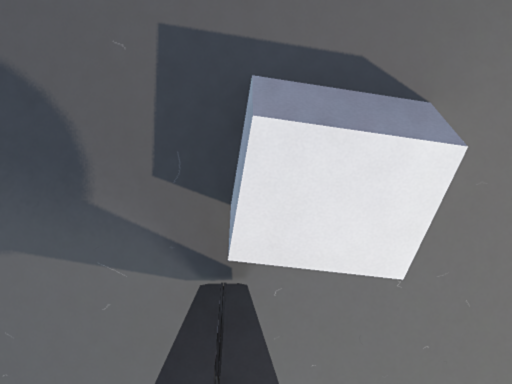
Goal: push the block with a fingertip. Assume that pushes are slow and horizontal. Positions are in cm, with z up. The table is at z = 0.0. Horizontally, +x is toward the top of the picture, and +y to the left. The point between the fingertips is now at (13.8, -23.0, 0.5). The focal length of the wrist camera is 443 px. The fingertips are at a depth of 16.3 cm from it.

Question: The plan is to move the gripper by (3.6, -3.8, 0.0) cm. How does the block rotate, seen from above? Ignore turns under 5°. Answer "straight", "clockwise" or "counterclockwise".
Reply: counterclockwise

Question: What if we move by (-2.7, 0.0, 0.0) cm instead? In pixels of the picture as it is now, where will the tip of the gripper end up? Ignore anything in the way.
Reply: (226, 334)
